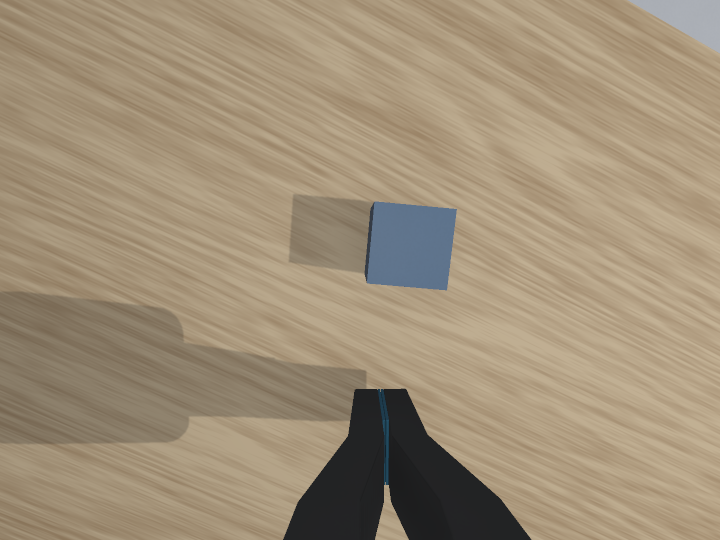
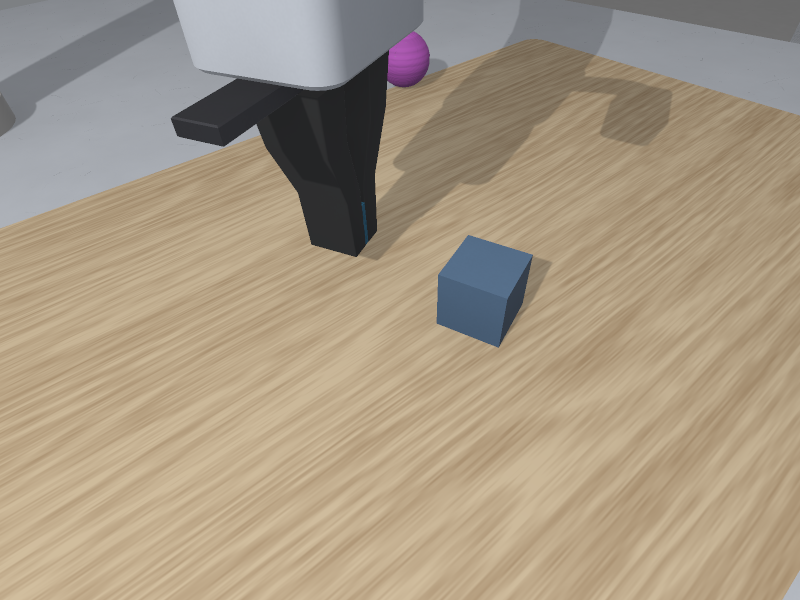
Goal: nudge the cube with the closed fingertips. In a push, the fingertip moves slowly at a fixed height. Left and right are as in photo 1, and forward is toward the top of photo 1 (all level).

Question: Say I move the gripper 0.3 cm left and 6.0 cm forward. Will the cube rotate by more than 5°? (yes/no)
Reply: yes

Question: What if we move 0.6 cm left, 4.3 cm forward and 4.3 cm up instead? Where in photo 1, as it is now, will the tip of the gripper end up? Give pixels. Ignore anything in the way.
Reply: [371, 357]

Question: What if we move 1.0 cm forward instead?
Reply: [380, 393]

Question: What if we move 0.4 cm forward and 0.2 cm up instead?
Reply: [380, 409]

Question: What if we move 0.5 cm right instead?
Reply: [393, 416]

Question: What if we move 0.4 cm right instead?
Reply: [390, 416]
